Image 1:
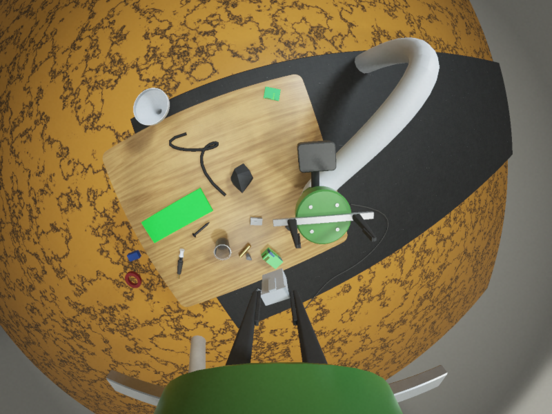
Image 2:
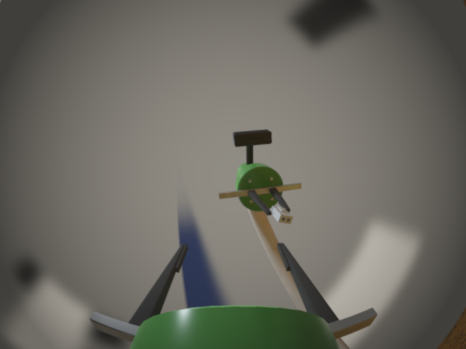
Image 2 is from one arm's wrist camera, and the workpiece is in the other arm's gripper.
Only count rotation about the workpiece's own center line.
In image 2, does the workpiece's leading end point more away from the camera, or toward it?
Toward

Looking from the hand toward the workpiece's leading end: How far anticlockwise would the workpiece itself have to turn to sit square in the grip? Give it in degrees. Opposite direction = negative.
-21

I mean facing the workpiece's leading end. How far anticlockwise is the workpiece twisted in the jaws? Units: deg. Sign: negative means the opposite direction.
-21
